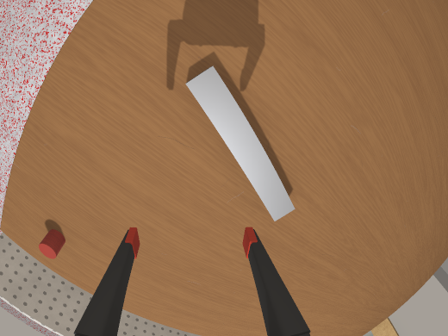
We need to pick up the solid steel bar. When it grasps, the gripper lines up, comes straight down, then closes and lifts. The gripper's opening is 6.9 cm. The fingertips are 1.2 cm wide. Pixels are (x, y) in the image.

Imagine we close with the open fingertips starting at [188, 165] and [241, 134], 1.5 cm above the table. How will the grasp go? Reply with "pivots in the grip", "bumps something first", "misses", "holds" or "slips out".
bumps something first
